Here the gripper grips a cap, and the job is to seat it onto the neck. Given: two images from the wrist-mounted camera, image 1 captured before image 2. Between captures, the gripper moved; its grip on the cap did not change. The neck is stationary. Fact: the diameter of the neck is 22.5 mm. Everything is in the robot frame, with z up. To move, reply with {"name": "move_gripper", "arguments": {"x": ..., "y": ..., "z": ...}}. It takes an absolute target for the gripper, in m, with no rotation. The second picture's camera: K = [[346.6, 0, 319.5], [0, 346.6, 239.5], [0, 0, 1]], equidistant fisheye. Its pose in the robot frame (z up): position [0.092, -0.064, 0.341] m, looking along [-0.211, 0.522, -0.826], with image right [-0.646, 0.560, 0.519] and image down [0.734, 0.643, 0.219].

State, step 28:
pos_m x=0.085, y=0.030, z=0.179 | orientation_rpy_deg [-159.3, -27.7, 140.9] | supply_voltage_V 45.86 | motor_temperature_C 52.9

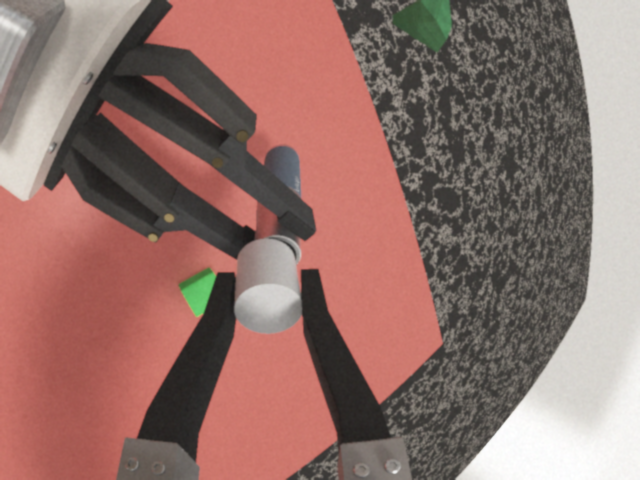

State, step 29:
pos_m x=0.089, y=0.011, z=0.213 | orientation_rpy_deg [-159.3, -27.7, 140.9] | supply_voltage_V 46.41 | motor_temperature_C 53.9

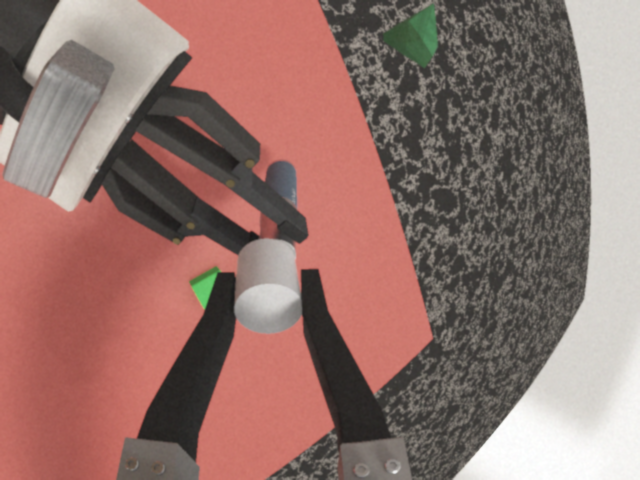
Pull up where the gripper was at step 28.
x=0.085, y=0.030, z=0.179
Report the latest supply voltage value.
46.41 V
